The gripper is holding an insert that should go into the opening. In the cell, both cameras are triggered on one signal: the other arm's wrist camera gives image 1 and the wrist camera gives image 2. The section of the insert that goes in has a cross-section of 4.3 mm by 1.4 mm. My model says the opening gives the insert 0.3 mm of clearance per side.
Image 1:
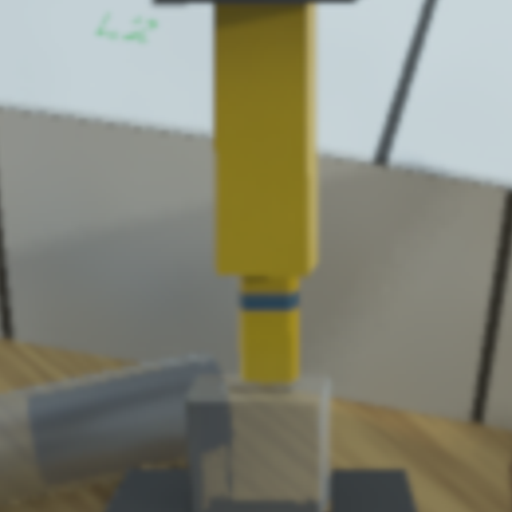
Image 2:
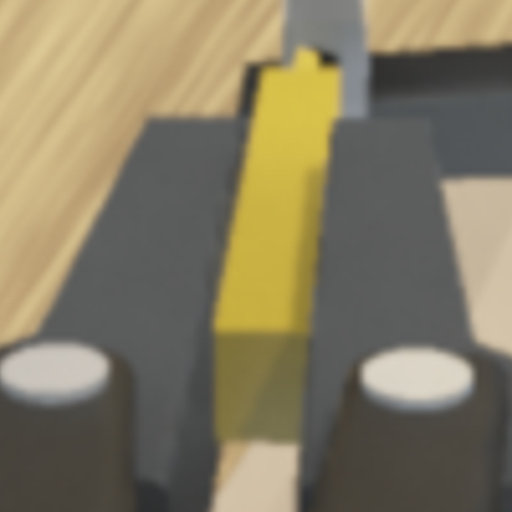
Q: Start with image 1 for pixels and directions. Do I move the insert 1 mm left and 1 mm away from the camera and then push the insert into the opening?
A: No. That move goes the wrong way. Swing the insert's tail end 2° toward the camera, pivoting on its tip. Move the insert 1 mm left and 1 mm toward the camera. Then push it straight in.
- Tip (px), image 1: [268, 380]
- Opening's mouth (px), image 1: [257, 388]
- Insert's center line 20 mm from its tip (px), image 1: [265, 100]
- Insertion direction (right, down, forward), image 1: [0.00, 0.92, 0.40]
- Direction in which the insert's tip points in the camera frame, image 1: [0.00, 0.93, 0.37]
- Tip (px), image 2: [307, 76]
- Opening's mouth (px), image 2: [324, 83]
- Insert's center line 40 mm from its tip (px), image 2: [275, 311]
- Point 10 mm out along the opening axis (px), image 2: [324, 131]
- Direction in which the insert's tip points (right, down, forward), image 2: [0.00, -0.39, 0.92]
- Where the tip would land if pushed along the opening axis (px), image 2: [307, 75]
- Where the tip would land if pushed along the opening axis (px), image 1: [268, 383]

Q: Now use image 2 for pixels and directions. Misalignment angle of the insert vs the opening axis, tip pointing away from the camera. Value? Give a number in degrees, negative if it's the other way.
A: 0

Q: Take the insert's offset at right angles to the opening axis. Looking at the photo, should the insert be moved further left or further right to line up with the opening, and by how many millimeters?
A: Further right, 1 mm
